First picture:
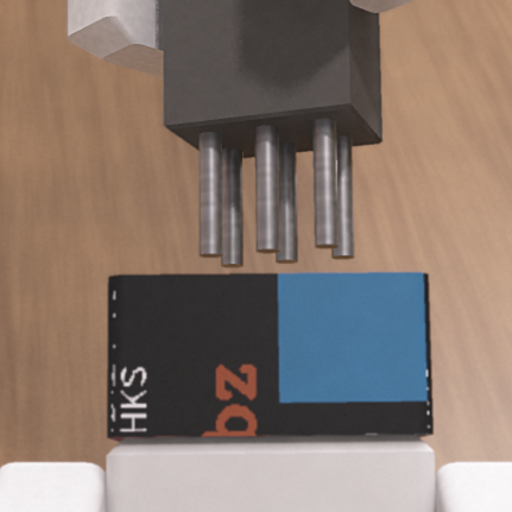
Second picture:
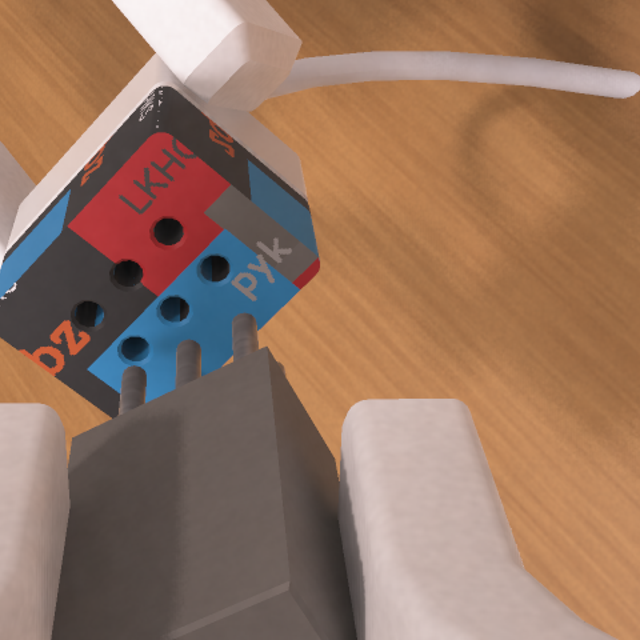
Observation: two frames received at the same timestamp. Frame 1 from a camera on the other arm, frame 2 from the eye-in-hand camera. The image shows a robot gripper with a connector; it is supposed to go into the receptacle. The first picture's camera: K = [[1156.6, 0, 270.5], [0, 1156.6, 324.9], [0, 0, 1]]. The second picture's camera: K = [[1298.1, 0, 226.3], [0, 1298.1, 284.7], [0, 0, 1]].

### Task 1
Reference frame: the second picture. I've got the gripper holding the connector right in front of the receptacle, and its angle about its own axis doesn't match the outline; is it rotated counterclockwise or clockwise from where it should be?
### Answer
It's rotated 20° clockwise from where it should be.
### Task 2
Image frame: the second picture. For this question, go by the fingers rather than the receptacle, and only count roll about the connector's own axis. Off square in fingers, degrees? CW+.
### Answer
-28°
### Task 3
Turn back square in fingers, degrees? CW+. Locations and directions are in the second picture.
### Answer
+28°
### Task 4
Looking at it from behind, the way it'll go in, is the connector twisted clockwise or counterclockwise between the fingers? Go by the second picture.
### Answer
counterclockwise
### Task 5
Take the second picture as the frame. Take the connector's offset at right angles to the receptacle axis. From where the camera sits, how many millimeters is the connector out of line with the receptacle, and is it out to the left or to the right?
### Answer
4.5 mm, to the right
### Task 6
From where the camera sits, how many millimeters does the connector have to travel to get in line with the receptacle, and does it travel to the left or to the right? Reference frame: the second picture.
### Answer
4.5 mm, to the left
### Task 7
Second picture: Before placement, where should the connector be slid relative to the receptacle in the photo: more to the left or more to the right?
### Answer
It should be slid more to the left.
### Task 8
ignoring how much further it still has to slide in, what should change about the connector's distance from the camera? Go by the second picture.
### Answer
make it closer
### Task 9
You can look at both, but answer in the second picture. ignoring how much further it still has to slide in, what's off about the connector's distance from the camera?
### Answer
it's too far
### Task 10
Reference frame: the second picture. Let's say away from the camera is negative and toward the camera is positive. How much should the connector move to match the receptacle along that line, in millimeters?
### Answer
+5.1 mm
